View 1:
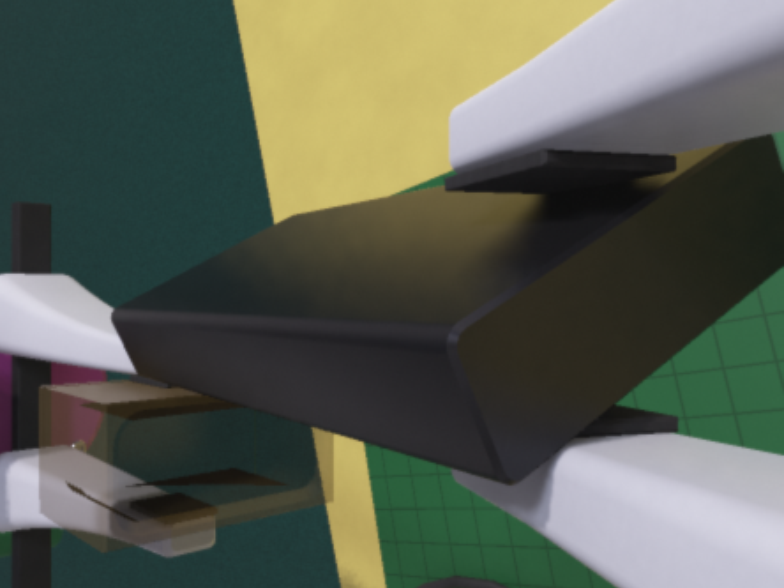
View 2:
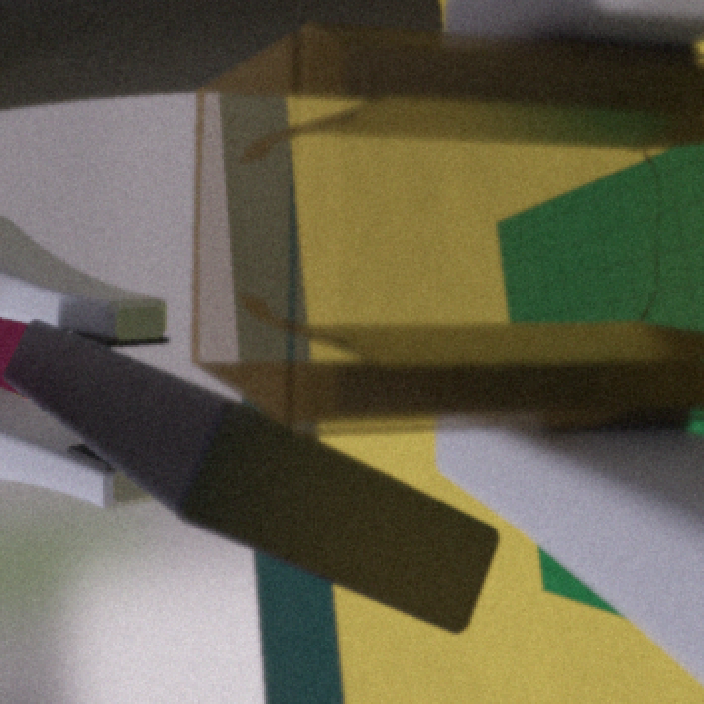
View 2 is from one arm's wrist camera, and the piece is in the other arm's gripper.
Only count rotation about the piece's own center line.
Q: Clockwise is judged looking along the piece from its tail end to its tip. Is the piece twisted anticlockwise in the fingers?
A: Yes
